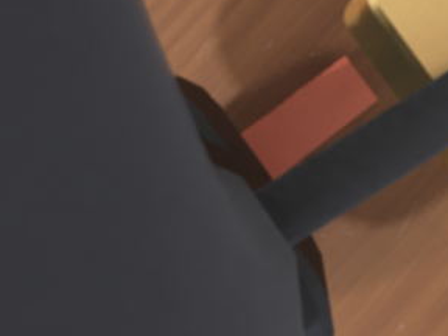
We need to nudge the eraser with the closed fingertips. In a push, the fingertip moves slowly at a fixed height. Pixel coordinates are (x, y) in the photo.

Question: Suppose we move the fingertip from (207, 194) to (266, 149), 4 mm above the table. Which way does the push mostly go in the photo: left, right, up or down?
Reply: right

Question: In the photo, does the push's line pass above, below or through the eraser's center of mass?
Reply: Through it

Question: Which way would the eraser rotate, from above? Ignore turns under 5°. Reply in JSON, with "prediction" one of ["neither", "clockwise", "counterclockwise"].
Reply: {"prediction": "neither"}
